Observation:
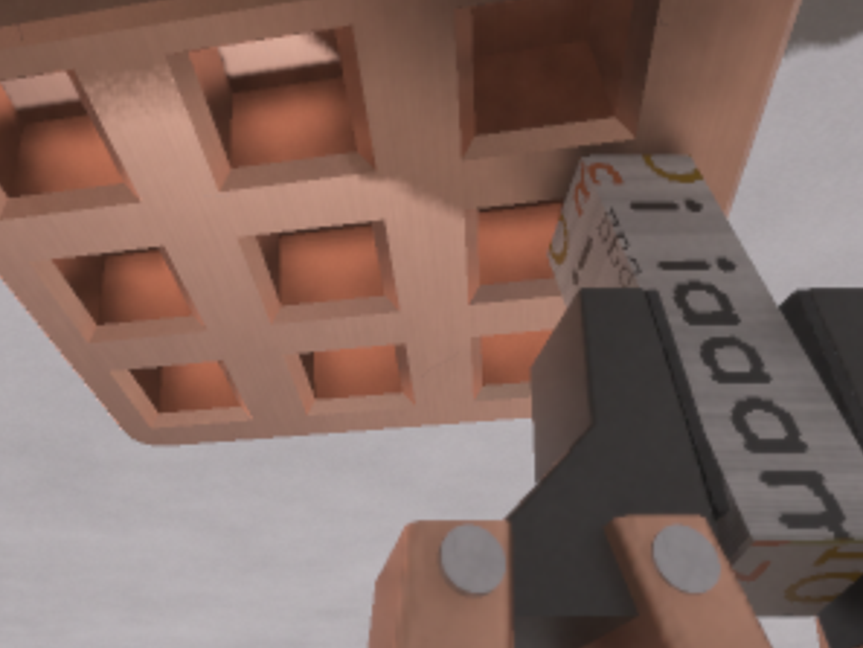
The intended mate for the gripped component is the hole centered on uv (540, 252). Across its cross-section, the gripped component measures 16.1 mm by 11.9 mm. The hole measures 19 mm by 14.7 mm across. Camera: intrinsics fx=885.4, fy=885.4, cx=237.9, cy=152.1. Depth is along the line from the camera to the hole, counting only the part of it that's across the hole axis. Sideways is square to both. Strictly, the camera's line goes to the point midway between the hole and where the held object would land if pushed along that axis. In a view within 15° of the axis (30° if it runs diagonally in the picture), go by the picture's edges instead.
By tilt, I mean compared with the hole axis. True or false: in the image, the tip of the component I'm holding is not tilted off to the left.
False
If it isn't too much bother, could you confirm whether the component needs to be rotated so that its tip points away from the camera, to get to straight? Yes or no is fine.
No
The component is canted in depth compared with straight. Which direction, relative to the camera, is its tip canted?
Away from the camera
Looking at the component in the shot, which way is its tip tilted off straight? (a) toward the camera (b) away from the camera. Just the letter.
b
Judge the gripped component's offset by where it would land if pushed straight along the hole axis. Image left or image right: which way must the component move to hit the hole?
Image left
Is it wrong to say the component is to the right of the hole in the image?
No
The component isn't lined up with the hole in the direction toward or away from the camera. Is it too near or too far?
Too near
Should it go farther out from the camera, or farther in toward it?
Farther out from the camera, 8.9 mm.
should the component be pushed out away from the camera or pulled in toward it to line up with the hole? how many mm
pushed out away from the camera, 8.9 mm
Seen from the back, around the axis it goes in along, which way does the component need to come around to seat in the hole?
Counterclockwise
